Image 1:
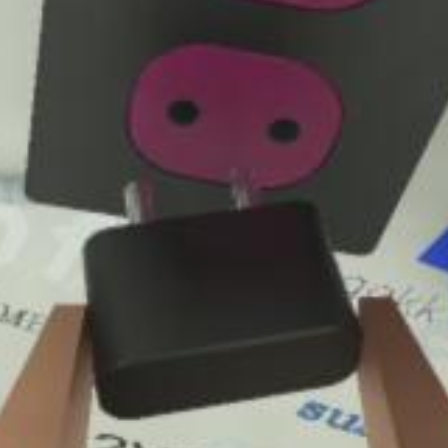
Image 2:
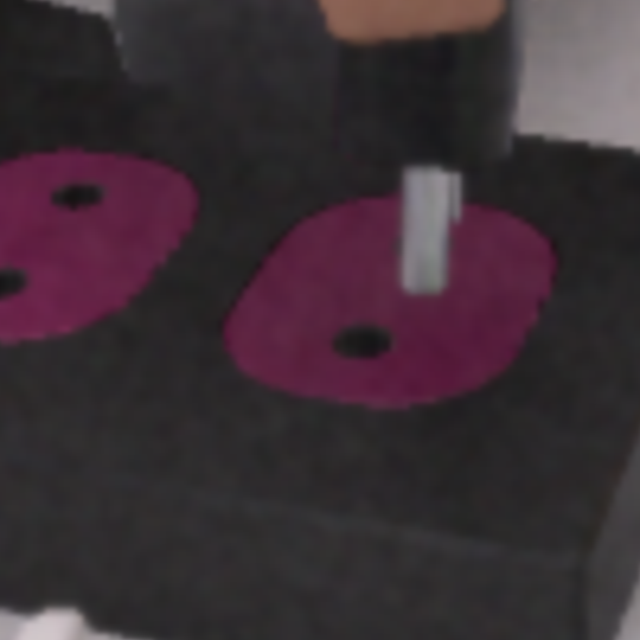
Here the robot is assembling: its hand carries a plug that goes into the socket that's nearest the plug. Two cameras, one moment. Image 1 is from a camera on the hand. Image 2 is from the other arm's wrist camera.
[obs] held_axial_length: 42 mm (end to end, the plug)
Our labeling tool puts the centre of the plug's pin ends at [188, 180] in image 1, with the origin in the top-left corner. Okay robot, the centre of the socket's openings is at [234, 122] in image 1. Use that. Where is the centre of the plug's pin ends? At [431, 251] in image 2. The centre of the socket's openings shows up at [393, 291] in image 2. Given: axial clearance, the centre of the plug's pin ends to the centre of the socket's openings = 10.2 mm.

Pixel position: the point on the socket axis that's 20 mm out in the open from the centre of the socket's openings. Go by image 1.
[233, 198]

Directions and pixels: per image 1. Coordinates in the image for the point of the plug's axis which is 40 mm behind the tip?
[230, 366]

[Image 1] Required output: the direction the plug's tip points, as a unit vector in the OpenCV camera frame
[-0.18, -0.69, 0.70]

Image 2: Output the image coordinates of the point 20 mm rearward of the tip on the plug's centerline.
[436, 56]

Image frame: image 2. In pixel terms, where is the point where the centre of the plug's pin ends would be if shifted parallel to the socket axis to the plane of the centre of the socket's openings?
[434, 336]

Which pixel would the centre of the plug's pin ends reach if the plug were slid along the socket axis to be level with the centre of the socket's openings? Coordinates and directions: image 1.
[190, 143]

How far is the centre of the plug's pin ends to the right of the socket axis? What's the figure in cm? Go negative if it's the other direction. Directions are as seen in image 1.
-0.79

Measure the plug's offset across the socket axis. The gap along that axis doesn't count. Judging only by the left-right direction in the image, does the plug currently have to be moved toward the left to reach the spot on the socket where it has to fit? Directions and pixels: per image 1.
No

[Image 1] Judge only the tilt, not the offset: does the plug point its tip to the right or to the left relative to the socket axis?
Left

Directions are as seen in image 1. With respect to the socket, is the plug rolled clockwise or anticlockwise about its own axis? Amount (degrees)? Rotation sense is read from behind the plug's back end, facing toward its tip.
Anticlockwise, 14 degrees

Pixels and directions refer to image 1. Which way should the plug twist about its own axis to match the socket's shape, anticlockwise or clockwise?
Clockwise

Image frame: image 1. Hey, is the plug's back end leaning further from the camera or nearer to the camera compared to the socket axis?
Further

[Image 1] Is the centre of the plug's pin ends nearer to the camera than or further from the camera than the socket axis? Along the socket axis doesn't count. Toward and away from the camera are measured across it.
Further
